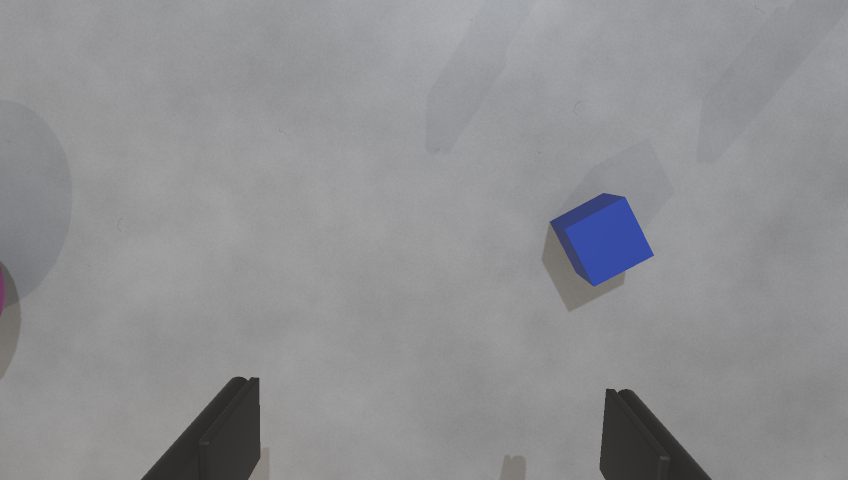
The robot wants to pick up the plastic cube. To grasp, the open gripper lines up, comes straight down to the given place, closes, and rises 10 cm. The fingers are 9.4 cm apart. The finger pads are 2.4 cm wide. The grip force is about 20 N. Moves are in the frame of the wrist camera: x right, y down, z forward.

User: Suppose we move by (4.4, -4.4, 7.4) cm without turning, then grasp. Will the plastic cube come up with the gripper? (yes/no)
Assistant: yes

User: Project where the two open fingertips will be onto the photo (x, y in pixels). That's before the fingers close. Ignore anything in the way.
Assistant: (420, 252) and (649, 259)

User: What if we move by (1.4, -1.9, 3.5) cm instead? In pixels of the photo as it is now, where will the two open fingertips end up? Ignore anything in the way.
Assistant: (332, 328) and (610, 337)

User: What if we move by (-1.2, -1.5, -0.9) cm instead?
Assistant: (204, 369) and (567, 381)

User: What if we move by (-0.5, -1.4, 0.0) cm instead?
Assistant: (240, 366) and (582, 377)

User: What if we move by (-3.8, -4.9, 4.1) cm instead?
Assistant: (188, 240) and (456, 249)

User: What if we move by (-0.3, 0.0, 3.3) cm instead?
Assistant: (280, 385) and (559, 394)

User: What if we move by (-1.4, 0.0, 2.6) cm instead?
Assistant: (240, 391) and (531, 400)

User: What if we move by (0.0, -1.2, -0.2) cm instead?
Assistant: (259, 374) and (606, 385)
